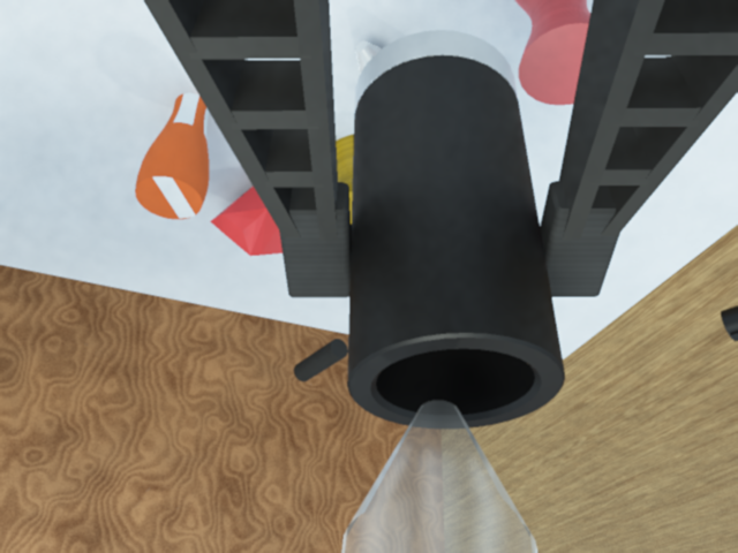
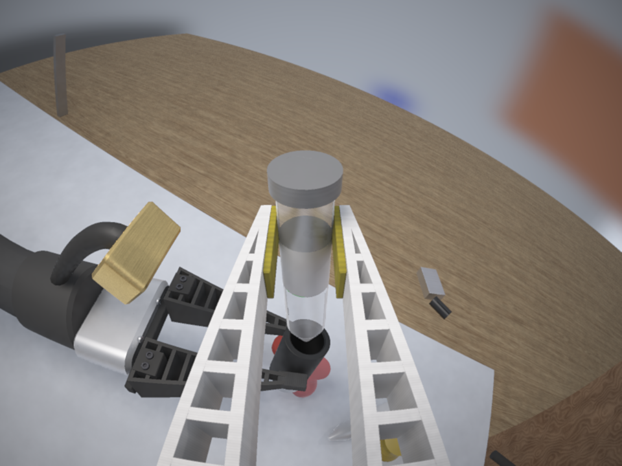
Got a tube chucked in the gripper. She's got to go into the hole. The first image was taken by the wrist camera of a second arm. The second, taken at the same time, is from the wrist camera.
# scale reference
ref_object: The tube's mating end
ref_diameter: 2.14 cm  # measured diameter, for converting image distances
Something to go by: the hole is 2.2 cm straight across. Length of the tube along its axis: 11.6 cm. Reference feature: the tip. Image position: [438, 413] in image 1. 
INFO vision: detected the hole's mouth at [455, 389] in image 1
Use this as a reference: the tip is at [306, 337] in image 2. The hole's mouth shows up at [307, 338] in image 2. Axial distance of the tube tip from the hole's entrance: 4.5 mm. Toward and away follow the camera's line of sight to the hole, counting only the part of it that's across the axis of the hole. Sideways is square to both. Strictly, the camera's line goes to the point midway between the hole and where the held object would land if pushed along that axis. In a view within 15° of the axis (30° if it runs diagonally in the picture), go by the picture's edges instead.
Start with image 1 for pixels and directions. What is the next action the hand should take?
Swing the tube's rear end 2° right and 16° away from the camera, pivoting on its tip. Shift the tube 2.4 mm right and 2.4 mm away from the camera. Then push it straight in.
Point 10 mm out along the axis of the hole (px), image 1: [459, 459]
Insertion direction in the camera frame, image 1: [0.01, -0.82, 0.57]
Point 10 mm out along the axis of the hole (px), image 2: [312, 330]
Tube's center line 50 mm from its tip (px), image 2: [305, 288]
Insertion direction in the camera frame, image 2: [-0.27, 0.74, 0.61]
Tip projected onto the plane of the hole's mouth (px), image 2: [304, 341]
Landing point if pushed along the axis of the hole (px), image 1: [437, 382]

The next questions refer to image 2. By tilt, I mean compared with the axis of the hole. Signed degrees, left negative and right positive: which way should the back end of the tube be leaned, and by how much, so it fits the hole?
+13°
